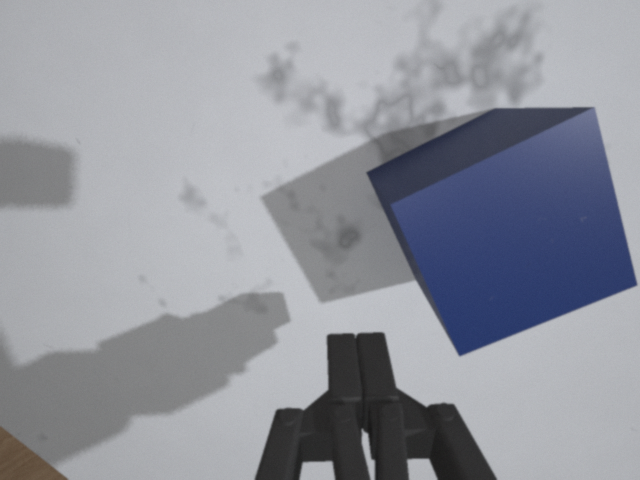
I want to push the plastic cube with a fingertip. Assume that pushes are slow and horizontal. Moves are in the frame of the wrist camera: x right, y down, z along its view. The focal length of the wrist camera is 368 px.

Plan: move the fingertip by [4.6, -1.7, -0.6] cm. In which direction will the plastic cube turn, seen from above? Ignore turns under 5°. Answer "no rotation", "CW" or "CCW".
CCW
